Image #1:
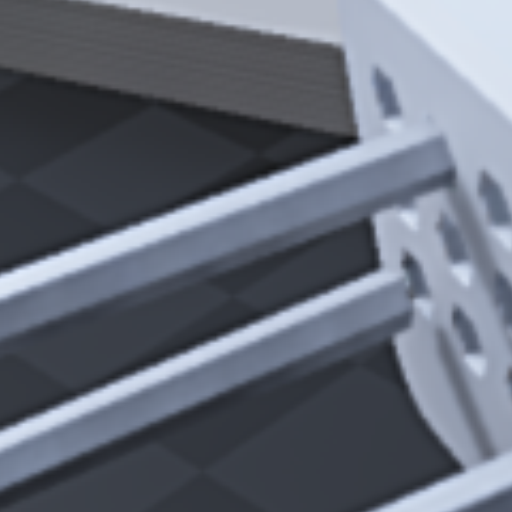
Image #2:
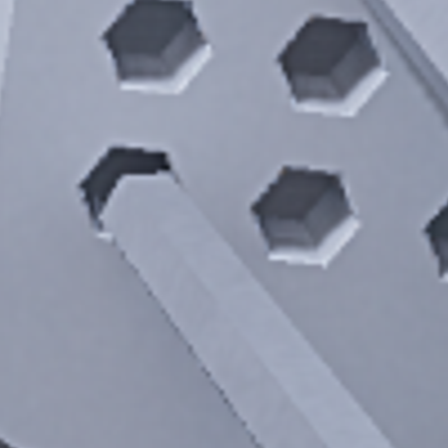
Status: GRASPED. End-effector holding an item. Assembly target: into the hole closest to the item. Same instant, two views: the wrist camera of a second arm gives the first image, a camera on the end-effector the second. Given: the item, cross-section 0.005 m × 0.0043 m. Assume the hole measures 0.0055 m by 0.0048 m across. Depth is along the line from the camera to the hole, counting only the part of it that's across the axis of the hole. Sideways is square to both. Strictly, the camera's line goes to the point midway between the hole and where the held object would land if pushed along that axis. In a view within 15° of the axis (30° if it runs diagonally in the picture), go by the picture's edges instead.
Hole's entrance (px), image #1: [417, 283]
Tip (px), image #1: [401, 296]
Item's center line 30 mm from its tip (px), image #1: [39, 454]
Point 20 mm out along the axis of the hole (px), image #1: [175, 379]
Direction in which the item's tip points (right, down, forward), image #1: [0.82, -0.29, 0.49]
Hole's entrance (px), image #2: [132, 194]
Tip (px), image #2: [144, 212]
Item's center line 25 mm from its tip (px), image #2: [286, 399]
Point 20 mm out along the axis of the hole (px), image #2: [193, 346]
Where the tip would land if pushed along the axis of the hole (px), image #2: [140, 201]
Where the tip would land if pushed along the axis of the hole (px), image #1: [420, 289]
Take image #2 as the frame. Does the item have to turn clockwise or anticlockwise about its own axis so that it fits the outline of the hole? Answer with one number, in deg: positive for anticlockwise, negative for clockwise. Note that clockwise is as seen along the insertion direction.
-10
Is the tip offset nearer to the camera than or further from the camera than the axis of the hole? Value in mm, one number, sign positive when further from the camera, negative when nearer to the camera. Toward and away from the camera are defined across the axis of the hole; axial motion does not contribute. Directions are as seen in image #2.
+0.5
